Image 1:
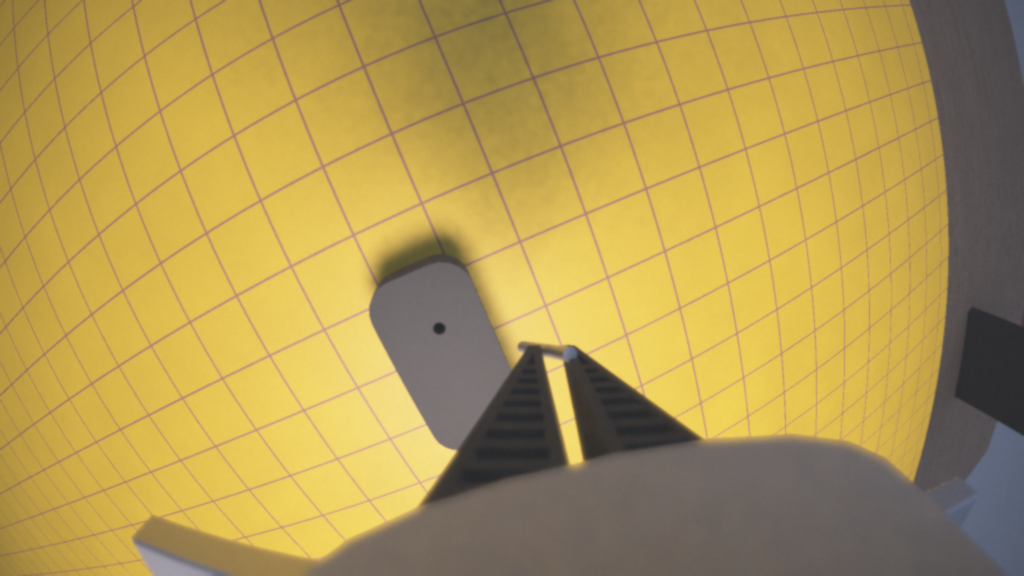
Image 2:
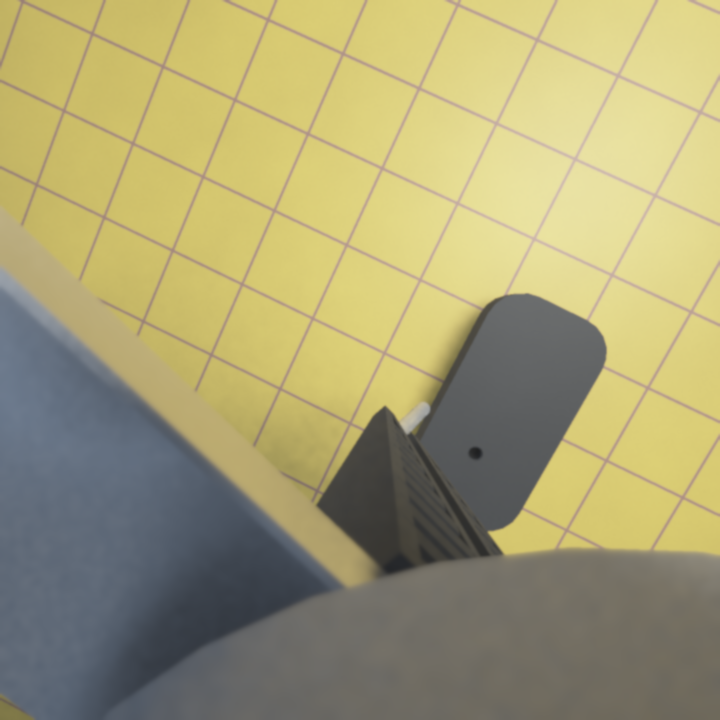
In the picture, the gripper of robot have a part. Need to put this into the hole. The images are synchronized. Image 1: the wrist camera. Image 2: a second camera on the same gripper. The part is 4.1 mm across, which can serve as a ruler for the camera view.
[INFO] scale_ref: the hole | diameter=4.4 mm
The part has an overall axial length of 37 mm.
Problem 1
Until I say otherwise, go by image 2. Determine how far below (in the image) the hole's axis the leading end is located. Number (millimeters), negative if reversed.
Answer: -20.3
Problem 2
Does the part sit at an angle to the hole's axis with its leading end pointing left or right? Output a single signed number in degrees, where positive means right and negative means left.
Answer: 20
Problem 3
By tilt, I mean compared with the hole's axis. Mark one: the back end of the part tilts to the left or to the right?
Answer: left
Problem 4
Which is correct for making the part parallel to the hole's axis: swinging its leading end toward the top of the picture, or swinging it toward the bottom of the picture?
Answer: down
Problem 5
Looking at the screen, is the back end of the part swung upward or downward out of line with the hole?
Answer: downward
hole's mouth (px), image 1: (439, 328)
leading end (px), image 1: (523, 346)
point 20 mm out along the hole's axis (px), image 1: (440, 348)
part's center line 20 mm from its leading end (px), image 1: (545, 350)
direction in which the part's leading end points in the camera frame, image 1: [-0.31, 0.07, 0.95]
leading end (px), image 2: (423, 408)
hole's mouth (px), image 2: (475, 453)
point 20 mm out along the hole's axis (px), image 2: (485, 473)
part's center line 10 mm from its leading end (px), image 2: (412, 418)
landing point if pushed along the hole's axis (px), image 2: (420, 394)
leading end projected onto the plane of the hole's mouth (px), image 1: (511, 323)
